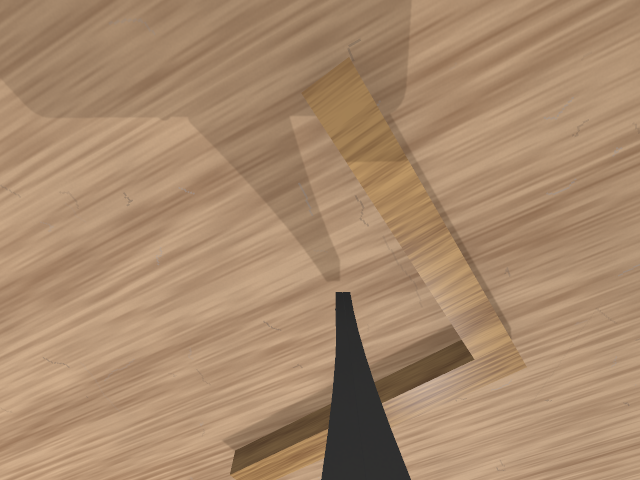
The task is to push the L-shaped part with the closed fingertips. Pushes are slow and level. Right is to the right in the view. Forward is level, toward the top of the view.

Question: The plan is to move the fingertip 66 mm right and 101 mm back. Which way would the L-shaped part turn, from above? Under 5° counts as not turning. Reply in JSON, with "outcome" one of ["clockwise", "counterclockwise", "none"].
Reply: {"outcome": "none"}

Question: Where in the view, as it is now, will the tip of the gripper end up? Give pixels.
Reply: (456, 451)
